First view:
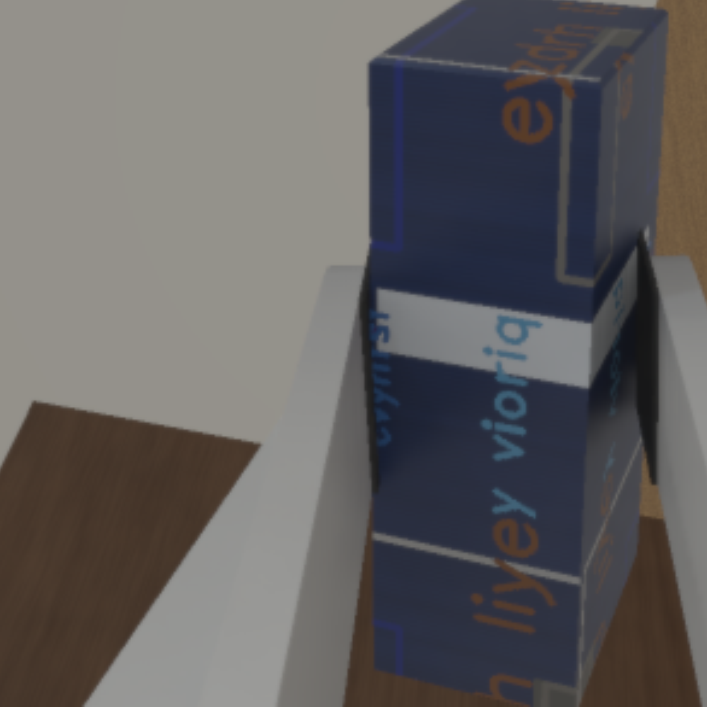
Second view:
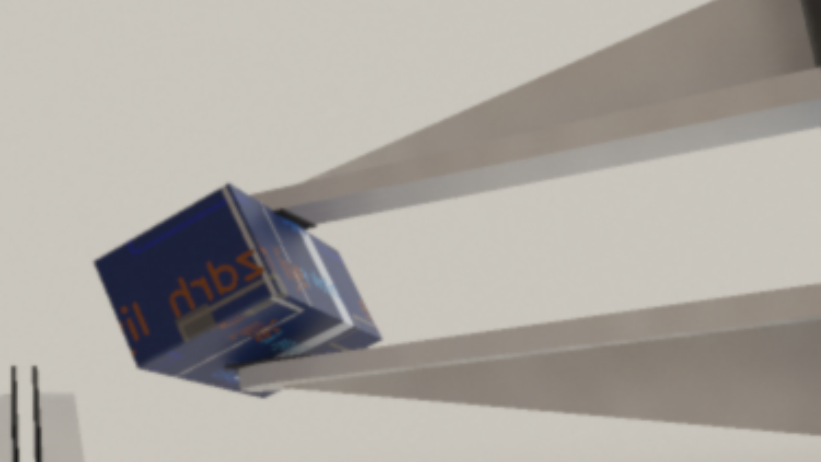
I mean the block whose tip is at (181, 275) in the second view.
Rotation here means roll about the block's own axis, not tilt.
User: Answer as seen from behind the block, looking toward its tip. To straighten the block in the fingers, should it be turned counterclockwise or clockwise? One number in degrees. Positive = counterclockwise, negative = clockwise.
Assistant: 18
